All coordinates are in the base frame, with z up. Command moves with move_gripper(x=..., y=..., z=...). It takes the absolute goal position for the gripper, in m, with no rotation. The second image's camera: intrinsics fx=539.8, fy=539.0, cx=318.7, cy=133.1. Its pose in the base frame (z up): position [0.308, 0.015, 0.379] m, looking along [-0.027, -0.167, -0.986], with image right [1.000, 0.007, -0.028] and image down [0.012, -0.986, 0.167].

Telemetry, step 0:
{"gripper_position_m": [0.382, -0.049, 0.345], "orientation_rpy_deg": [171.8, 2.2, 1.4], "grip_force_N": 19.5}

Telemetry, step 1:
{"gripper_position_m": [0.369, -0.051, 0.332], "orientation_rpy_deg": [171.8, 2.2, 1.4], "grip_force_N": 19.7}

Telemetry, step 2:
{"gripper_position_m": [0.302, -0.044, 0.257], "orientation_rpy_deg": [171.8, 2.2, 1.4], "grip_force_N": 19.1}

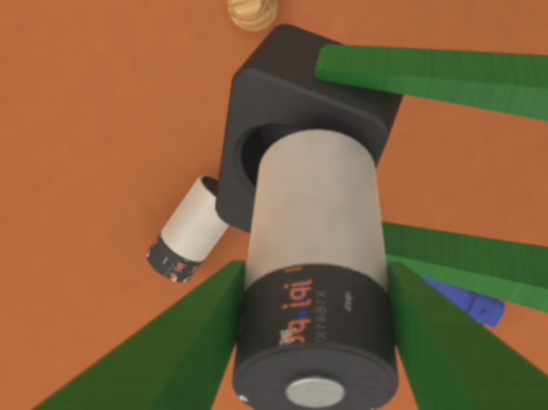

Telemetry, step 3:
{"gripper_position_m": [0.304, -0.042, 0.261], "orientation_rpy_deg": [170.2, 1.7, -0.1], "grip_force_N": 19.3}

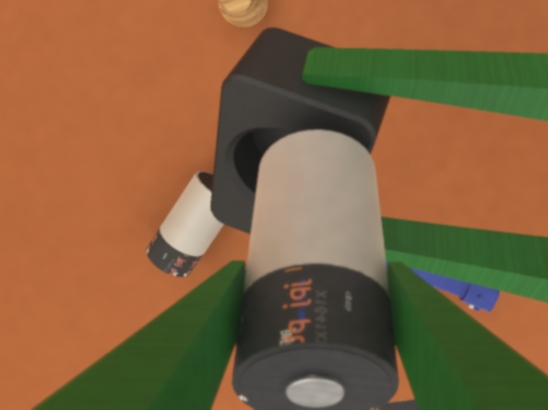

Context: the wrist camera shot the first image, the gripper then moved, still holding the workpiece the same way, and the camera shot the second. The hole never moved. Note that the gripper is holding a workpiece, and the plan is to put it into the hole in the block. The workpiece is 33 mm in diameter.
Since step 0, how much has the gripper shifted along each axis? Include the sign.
[-0.078, 0.007, -0.084]

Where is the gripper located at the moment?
[0.304, -0.042, 0.261]
